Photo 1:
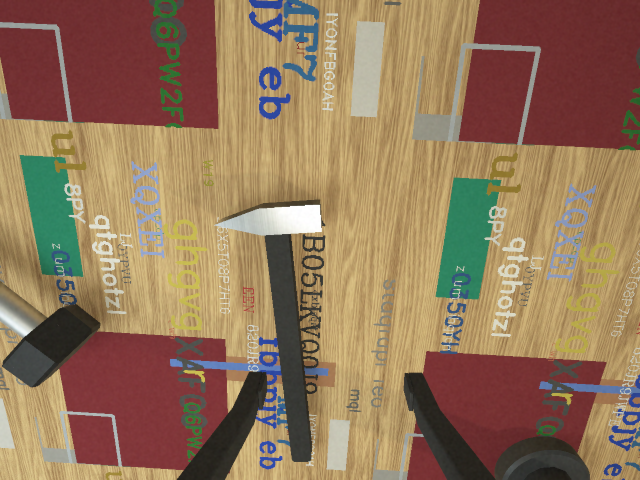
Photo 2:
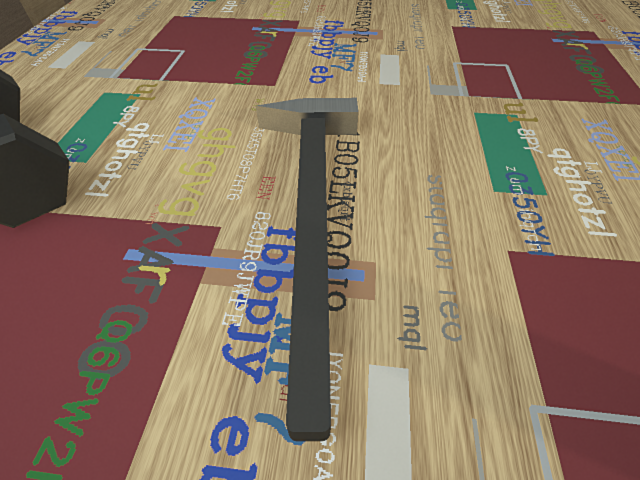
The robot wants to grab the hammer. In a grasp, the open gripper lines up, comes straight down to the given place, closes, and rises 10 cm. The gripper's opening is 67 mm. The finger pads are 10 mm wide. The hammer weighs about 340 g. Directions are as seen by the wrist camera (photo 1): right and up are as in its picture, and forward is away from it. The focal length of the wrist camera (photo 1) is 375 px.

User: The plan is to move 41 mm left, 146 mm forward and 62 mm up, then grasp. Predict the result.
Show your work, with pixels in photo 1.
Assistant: Open fingertips: (244, 247) and (319, 247)
Their height above the table: 10 mm
Way in: clear.
The fingers overlap it by 7 mm from their tips.
Width at the pads: 20 mm
Once gripped, the pads press on it head-on.
Weight: about 340 g
Center of mass: (281, 241), 7 mm horizontally from the middle of where it's gripped
The pads can hold that.
Answer: It's held firmly, and lifts cleanly.

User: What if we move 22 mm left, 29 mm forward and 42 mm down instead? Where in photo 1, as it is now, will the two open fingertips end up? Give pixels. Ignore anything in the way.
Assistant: (235, 434) and (352, 436)

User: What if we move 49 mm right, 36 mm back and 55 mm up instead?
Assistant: (377, 275) and (549, 274)

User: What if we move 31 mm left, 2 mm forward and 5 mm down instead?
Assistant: (205, 388) and (339, 389)

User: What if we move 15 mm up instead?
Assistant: (267, 348) and (403, 349)
